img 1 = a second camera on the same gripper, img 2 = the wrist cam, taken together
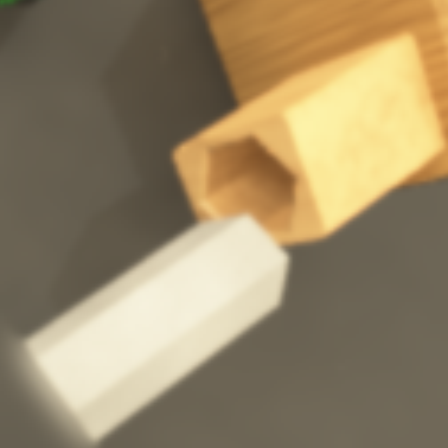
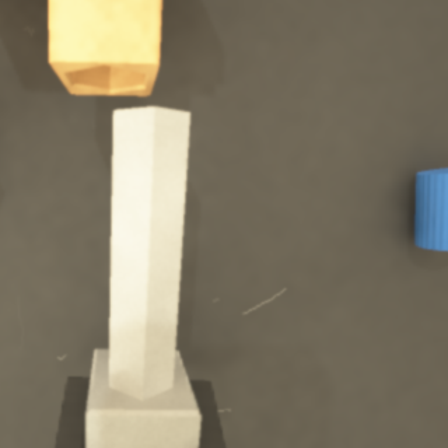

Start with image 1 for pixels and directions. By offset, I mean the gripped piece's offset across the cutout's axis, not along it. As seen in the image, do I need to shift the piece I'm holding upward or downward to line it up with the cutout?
upward
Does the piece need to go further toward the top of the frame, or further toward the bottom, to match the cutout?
Further toward the top
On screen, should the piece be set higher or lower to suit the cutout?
higher
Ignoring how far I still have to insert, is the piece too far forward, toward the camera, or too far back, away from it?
It's too far back.
